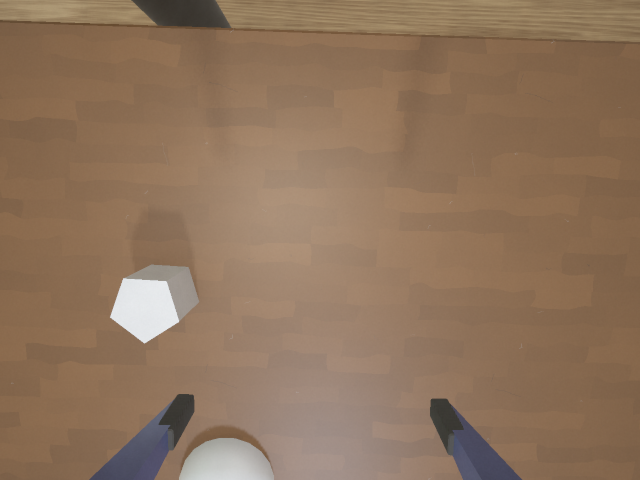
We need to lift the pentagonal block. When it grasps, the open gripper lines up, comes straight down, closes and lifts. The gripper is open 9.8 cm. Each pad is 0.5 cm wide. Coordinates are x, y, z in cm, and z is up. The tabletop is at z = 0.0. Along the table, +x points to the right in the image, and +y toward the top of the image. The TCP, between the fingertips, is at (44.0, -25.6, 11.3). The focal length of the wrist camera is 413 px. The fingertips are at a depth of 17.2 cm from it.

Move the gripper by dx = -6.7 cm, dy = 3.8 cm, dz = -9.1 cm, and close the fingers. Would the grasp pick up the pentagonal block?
No

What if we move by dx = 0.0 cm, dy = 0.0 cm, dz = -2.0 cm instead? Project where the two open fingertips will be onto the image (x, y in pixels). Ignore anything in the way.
(207, 380) and (418, 384)

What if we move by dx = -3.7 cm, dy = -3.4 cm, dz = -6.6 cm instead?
(168, 397) and (335, 400)

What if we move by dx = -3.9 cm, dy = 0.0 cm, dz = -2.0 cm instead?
(124, 379) and (335, 383)

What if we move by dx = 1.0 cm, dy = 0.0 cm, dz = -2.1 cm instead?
(229, 379) and (439, 383)
